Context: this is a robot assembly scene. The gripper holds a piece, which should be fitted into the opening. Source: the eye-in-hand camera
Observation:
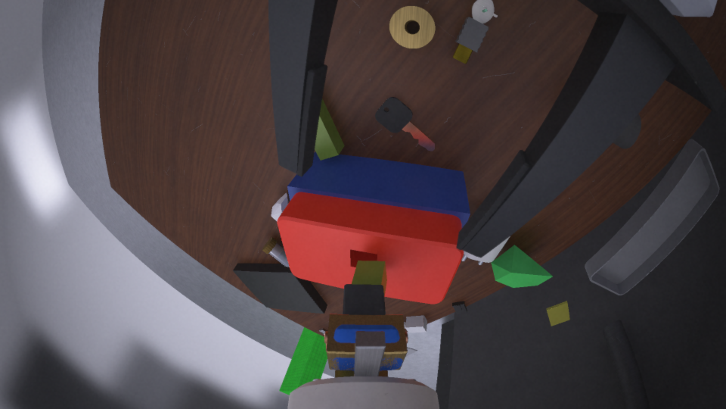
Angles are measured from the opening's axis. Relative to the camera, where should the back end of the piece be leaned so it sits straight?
Away from the camera
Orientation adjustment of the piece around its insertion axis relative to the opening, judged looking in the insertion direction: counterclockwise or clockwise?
clockwise
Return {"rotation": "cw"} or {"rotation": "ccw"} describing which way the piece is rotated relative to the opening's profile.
{"rotation": "ccw"}
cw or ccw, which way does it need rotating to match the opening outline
cw
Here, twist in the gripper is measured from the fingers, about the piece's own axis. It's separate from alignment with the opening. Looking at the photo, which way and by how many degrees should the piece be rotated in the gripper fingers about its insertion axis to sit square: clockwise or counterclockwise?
clockwise, 10°
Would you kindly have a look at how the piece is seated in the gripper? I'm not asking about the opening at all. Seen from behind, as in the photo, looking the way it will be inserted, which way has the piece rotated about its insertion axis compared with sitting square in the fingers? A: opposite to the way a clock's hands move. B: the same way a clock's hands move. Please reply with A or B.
A
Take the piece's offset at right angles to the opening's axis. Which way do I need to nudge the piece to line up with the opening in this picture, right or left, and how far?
Left, 7.4 mm
